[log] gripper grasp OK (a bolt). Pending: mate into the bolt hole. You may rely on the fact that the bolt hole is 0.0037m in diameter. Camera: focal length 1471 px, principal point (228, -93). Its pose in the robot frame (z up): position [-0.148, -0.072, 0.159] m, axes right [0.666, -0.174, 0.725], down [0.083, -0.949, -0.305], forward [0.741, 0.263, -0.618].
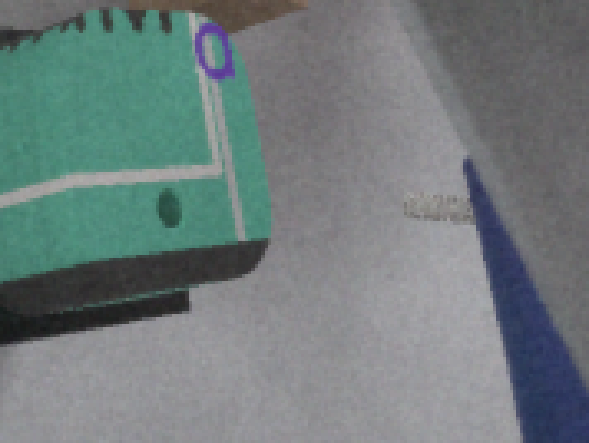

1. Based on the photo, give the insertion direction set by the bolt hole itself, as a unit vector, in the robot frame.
[0.00, 0.00, -1.00]

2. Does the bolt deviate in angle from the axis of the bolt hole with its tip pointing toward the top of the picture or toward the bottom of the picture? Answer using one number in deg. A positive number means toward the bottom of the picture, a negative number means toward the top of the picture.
-9

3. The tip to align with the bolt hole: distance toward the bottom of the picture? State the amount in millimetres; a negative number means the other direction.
-5.5

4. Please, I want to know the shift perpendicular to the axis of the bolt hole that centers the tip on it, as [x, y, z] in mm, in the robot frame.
[-31.3, 3.1, 0.0]

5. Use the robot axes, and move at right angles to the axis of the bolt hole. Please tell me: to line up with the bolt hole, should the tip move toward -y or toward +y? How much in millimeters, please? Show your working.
Move toward the bottom of the picture ≈ -5.5 mm, along [0.08, -1.00, 0.00]
Move away from the viewer ≈ -31.0 mm, along [1.00, 0.08, 0.00]
y: -5.5 × -1.0 + -31.0 × 0.08 = 3.0 mm
Answer: +y, 3.0 mm

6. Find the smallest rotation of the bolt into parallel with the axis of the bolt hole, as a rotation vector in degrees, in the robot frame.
[-11, 22, 0]

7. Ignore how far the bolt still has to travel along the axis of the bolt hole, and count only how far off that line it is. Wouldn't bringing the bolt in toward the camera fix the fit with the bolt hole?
Yes

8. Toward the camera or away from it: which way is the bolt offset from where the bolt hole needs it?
Away

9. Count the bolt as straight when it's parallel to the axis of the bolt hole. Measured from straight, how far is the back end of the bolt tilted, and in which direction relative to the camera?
23°, toward the camera

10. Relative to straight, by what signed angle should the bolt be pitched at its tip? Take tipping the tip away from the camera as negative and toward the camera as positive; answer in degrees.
+23°
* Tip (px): (411, 205)
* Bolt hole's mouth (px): (173, 209)
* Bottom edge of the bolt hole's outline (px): (176, 227)
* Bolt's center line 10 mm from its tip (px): (461, 209)
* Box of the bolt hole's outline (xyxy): [160, 192, 185, 227]
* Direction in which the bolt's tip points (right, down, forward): [-0.44, 0.14, 0.89]
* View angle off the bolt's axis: 33°
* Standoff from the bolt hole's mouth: 8.0 mm
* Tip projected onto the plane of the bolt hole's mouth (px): (358, 217)
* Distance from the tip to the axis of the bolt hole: 31.5 mm
